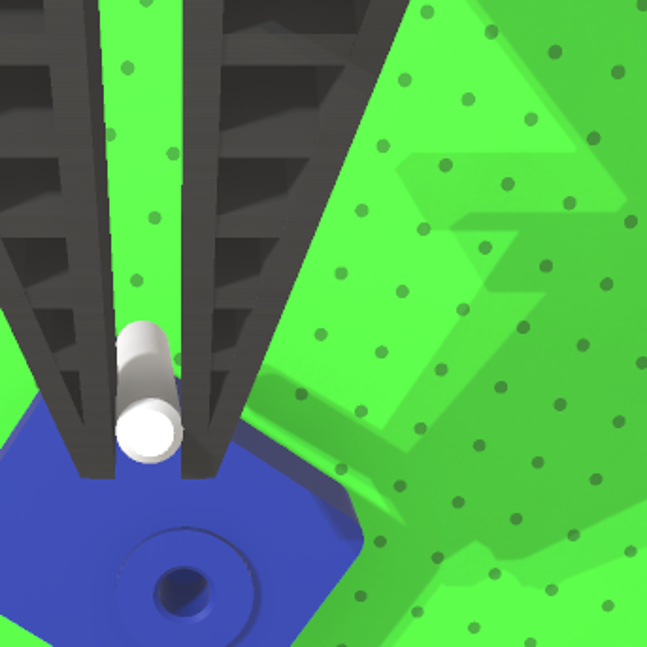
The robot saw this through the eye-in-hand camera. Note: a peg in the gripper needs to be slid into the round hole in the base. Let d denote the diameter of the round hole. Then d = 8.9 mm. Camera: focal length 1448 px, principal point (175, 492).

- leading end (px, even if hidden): (142, 345)
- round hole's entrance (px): (184, 595)
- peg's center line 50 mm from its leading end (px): (149, 423)
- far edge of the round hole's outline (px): (183, 619)
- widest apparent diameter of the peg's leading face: 37 px
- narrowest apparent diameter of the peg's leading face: 36 px
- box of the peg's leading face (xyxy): [123, 326, 160, 363]
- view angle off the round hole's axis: 22°
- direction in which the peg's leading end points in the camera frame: [-0.04, -0.30, 0.95]
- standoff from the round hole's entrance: 1 mm
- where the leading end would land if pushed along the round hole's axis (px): (142, 343)
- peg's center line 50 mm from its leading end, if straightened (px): (133, 425)
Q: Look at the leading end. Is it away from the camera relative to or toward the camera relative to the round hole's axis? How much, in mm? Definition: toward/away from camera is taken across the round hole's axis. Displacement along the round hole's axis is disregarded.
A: toward, 44 mm
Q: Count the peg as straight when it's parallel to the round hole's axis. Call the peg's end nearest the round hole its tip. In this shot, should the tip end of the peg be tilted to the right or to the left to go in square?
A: It should be tilted to the right.
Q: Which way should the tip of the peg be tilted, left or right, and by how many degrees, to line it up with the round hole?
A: Right, 2 degrees
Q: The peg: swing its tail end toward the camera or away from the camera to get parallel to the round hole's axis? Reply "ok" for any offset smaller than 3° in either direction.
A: ok
